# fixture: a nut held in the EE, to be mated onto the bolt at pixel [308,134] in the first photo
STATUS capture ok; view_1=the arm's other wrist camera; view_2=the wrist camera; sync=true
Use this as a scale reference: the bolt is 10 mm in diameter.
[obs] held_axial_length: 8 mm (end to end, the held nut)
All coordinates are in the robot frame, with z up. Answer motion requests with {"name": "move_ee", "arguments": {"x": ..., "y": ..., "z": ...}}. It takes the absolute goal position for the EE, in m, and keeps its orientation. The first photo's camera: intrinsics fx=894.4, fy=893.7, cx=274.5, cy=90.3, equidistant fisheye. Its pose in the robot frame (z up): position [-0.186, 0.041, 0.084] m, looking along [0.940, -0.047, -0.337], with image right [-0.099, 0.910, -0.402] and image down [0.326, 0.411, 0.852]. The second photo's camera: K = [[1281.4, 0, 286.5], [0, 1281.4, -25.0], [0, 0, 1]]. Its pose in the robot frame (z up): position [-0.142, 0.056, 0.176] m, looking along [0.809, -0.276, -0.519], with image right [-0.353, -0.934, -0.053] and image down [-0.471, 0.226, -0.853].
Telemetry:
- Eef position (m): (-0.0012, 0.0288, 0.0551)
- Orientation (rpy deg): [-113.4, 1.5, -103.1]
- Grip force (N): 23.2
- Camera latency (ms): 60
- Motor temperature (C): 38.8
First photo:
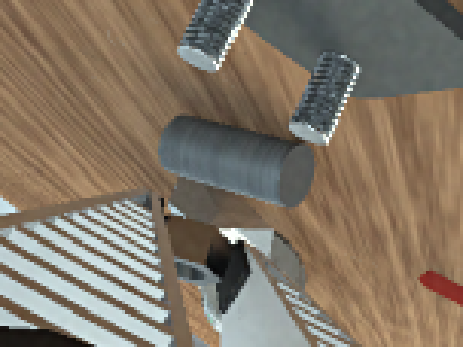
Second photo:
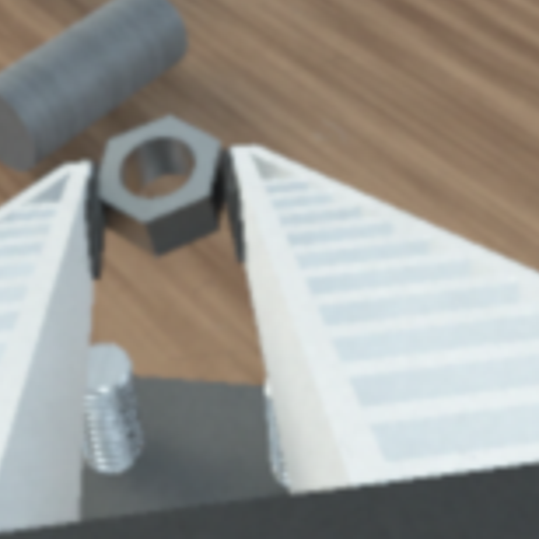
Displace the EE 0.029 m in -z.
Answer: {"name": "move_ee", "arguments": {"x": -0.0012, "y": 0.0288, "z": 0.0261}}
